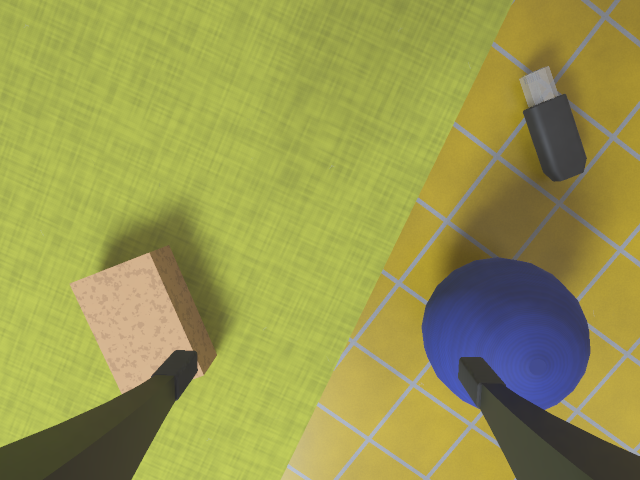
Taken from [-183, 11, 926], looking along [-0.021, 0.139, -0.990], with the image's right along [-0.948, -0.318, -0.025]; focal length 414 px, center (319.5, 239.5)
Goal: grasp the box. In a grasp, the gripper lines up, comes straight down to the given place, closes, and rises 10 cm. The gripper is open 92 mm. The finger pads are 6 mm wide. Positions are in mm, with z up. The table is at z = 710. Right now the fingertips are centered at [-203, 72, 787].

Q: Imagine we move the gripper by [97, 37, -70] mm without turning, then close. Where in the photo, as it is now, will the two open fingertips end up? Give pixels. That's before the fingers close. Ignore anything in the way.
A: [46, 310] and [218, 314]

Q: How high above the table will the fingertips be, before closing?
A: 7 mm

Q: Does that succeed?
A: Yes

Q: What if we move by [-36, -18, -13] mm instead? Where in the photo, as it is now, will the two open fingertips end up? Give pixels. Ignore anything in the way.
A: [310, 334] and [553, 339]

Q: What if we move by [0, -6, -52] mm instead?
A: [235, 304] and [429, 308]

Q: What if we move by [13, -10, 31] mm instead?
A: [129, 361] and [461, 369]

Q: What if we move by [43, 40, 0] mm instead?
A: [55, 423] and [305, 430]

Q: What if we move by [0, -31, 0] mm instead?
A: [222, 281] and [491, 286]

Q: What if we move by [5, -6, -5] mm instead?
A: [192, 337] and [446, 342]

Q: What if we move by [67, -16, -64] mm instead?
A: [121, 235] and [304, 239]

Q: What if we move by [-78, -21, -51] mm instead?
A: [399, 327] and [595, 332]
